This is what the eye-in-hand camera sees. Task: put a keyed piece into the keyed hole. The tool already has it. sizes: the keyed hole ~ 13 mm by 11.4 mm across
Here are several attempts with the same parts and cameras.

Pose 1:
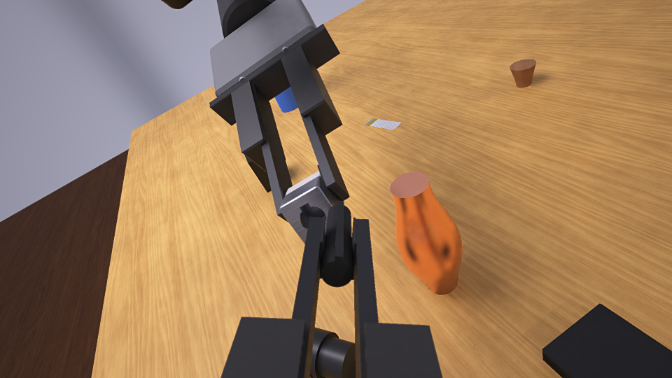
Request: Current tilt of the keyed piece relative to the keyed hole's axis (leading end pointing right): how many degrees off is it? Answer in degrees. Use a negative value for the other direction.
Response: 0
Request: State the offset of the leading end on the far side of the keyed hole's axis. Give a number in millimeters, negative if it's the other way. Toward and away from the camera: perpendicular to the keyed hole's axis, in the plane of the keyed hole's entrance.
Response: -5
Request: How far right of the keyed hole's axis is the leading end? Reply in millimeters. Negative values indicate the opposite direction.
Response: 11
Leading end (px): (339, 214)
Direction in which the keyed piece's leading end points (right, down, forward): [0.03, -0.36, 0.93]

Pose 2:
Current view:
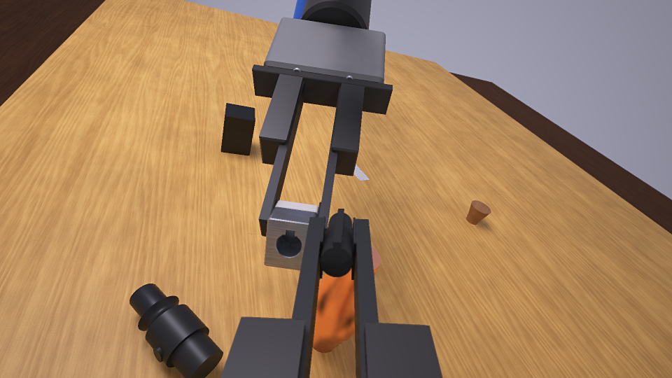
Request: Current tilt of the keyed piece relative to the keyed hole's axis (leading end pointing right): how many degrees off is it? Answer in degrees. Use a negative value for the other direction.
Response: 2
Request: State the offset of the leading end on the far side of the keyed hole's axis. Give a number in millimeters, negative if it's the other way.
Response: -16
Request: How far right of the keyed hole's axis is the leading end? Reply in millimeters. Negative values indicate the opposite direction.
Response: 20
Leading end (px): (340, 223)
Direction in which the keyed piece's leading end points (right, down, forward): [0.04, -0.18, 0.98]

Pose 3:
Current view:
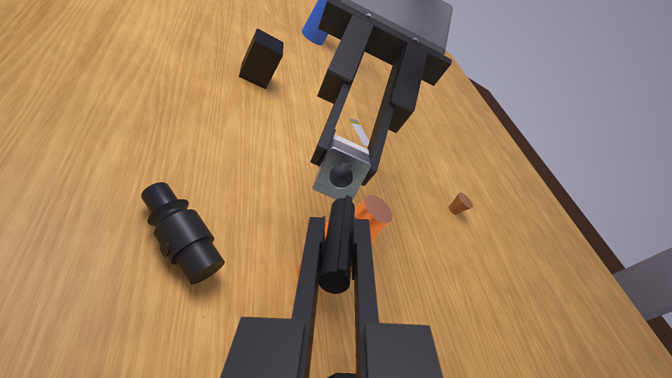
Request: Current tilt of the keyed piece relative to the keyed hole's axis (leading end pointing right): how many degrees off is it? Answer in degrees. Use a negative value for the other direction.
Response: 2
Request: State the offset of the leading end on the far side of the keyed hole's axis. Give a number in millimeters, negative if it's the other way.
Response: 5
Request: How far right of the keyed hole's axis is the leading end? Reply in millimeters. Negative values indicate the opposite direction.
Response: 2
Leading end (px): (343, 207)
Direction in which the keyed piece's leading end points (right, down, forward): [0.08, -0.51, 0.86]

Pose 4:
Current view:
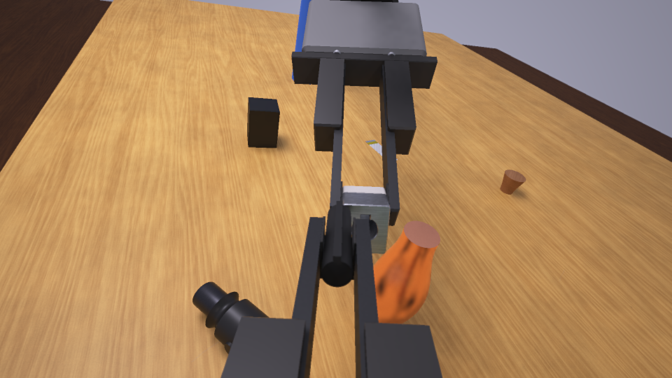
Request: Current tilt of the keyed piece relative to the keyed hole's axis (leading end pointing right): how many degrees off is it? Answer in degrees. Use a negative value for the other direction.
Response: 0
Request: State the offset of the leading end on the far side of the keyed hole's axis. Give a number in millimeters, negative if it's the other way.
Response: -9
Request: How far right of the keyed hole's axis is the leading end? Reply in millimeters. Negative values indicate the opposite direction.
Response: -11
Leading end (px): (339, 214)
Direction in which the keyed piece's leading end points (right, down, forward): [0.03, -0.36, 0.93]

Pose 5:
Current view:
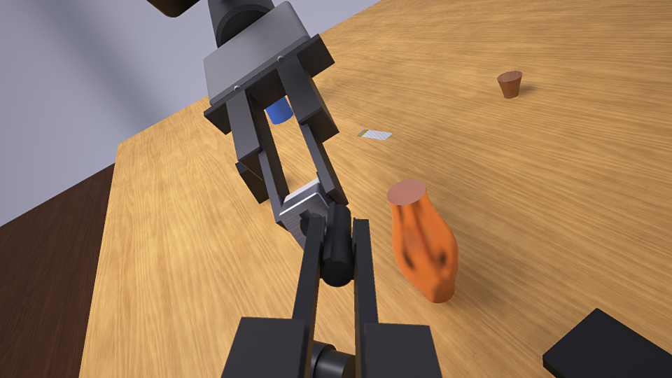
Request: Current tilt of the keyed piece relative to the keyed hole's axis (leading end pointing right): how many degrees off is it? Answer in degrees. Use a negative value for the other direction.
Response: 2
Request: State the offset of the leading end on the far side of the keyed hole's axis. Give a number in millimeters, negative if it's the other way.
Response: -6
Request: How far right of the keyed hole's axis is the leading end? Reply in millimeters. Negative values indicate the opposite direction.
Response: 11
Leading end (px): (339, 214)
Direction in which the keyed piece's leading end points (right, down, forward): [0.03, -0.36, 0.93]

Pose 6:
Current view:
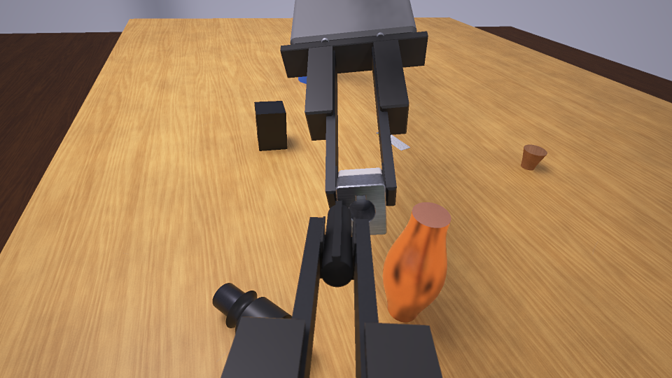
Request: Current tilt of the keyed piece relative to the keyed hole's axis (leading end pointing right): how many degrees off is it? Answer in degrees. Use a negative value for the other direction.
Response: -2
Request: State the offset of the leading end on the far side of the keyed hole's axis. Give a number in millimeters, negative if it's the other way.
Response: 1
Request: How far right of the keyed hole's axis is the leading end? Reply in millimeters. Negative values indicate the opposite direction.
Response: -10
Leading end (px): (339, 214)
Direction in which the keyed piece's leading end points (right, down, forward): [0.03, -0.36, 0.93]
